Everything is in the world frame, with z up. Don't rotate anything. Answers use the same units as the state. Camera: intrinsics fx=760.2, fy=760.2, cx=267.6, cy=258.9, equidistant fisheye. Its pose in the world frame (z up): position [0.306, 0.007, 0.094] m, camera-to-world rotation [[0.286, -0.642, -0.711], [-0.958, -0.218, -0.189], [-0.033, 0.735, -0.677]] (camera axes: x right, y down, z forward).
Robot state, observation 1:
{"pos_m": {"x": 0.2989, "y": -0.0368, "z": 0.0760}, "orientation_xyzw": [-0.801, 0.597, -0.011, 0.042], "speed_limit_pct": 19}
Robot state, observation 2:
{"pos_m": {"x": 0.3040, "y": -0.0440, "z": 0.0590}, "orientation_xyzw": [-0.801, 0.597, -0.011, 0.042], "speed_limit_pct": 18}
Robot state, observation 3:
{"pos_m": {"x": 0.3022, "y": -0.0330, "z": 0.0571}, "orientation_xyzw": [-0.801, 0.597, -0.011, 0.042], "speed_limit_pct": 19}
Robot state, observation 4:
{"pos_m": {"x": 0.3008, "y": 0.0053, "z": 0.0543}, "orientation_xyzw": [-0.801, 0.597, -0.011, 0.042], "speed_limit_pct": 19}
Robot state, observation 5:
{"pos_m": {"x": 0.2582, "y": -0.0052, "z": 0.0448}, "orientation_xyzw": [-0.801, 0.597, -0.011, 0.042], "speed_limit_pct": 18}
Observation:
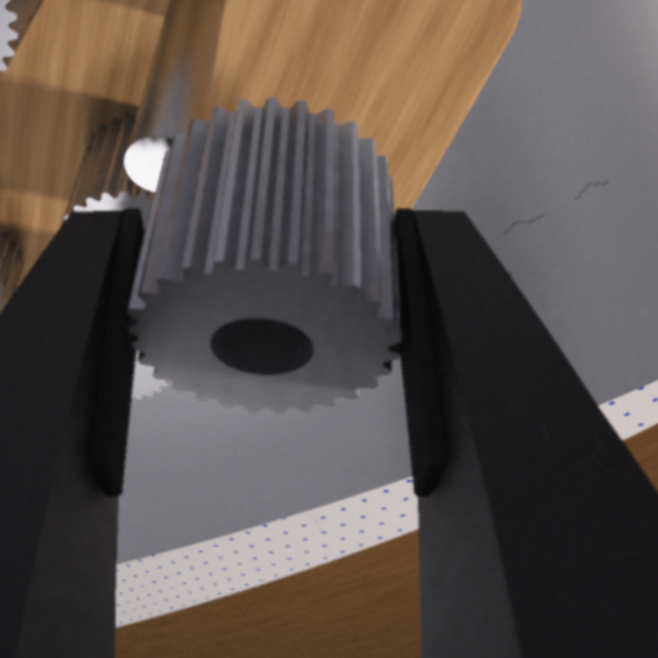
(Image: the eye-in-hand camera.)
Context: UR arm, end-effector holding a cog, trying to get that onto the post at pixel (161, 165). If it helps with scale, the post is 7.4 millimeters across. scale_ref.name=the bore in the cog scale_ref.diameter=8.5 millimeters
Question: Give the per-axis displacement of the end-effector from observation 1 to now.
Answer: {"x": -0.0407, "y": 0.0316, "z": -0.0312}

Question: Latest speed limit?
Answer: 18%

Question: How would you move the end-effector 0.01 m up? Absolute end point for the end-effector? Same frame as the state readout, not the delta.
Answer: {"x": 0.2582, "y": -0.0052, "z": 0.0548}
